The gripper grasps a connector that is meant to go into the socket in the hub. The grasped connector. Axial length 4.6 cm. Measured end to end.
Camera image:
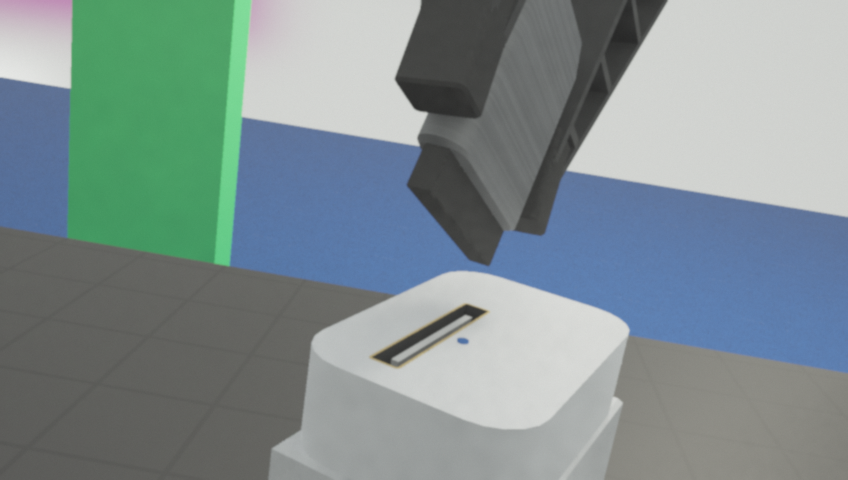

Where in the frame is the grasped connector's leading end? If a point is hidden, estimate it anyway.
[451, 230]

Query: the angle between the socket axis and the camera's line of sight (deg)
67

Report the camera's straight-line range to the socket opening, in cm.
13.2 cm

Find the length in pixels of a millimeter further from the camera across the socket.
2.3

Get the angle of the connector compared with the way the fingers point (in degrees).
5

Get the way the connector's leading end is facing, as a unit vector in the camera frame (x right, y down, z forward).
[-0.39, 0.90, -0.22]

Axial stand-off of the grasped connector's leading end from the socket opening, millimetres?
18.0 mm

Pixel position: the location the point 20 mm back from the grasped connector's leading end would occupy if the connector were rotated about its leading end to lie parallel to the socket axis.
[472, 108]

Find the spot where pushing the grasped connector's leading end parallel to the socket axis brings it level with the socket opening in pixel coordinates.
[434, 332]

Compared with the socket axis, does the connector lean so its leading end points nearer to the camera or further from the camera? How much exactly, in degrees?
30° nearer

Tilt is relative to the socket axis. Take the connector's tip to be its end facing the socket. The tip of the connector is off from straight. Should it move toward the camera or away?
away

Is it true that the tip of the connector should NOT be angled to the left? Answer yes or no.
yes

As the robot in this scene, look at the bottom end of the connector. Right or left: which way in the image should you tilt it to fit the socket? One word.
right
